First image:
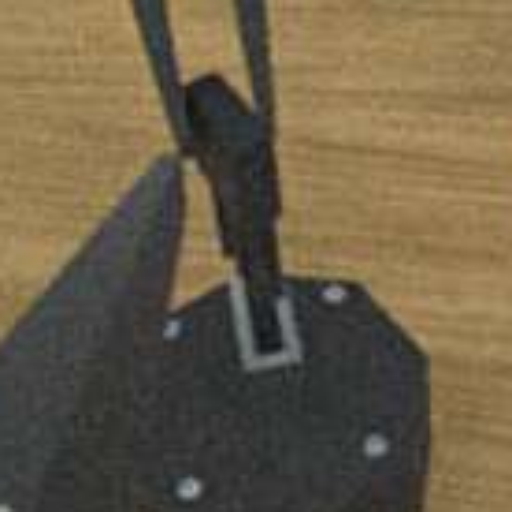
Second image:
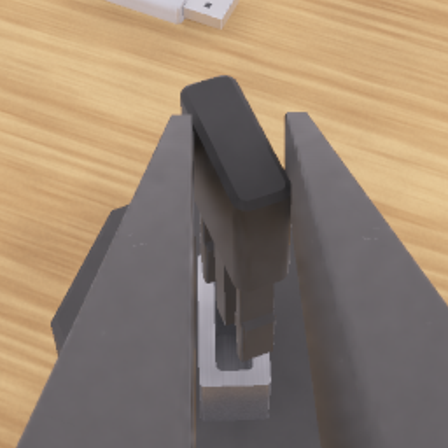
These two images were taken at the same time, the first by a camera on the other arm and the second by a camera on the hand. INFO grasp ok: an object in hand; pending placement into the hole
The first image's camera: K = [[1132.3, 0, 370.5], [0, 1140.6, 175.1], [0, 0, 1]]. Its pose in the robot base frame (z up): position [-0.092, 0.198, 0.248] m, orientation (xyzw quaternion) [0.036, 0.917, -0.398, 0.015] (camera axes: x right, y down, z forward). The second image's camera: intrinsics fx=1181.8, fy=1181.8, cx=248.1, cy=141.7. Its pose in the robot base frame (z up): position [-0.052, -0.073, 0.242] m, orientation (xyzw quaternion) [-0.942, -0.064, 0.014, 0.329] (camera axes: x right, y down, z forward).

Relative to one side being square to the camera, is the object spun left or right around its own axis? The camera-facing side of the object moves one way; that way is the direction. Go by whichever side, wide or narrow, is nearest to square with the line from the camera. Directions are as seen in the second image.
right

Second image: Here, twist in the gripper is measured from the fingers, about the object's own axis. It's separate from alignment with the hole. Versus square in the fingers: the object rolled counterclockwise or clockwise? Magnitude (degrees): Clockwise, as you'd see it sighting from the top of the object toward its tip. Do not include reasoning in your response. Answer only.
20 degrees counterclockwise

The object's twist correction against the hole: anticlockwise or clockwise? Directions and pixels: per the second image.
The twist correction is clockwise.

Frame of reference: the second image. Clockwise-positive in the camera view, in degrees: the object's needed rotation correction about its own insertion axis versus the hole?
20°

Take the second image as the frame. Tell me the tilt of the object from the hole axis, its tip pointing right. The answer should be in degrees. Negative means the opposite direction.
1

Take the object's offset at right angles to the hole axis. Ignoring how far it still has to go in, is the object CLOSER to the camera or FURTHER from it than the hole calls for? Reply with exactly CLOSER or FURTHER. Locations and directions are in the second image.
CLOSER

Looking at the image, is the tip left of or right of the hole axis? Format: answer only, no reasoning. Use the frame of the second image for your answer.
right

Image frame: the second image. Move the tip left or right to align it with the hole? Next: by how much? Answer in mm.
1 mm left

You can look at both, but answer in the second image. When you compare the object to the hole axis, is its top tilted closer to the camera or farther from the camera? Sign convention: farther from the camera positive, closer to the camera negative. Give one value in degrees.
1

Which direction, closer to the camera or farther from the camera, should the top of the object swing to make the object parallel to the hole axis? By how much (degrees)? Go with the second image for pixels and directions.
1 degree closer
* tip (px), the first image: (253, 275)
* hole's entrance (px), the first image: (263, 317)
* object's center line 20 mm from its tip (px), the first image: (242, 211)
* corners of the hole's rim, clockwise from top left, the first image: (242, 285), (271, 279), (286, 351), (256, 358)
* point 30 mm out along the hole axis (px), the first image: (246, 222)
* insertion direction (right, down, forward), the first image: [0.06, 0.73, 0.68]
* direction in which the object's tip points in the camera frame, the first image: [0.04, 0.72, 0.69]
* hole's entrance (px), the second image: (232, 317)
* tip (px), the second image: (237, 312)
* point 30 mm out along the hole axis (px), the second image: (233, 223)
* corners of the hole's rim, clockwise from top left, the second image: (213, 267), (249, 266), (253, 370), (215, 371)
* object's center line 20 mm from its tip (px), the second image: (236, 247)
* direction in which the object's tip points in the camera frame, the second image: [0.00, 0.63, 0.78]
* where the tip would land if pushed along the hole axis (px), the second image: (236, 338)
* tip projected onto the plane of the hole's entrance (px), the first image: (258, 303)
